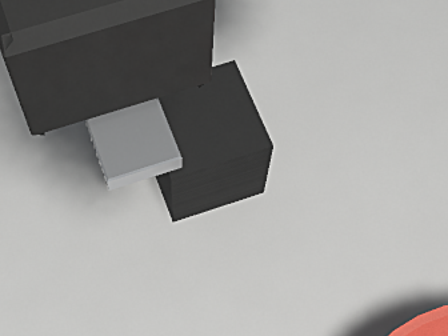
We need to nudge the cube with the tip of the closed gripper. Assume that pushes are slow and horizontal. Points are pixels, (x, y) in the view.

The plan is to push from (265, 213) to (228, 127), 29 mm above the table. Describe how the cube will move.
It slides, and turns counterclockwise by about 25° (seen from above).
